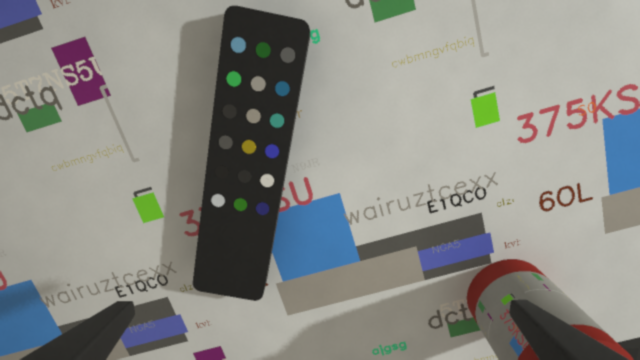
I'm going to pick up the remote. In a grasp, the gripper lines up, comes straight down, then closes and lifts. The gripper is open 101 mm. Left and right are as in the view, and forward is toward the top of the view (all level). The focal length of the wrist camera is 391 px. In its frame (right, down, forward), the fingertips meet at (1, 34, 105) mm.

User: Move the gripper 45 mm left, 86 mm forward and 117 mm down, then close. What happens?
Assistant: It slips out as the fingers close.

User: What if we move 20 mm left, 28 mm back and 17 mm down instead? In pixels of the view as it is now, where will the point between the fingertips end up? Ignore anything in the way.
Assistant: (260, 350)

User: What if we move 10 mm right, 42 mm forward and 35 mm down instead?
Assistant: (353, 132)

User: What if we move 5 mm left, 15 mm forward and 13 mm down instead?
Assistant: (304, 237)
